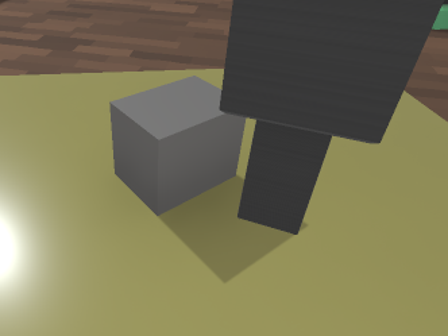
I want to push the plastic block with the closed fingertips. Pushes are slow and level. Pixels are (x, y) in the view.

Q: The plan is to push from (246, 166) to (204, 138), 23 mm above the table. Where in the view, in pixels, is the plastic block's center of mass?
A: (177, 141)

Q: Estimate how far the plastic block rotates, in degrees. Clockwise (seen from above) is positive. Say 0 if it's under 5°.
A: -23
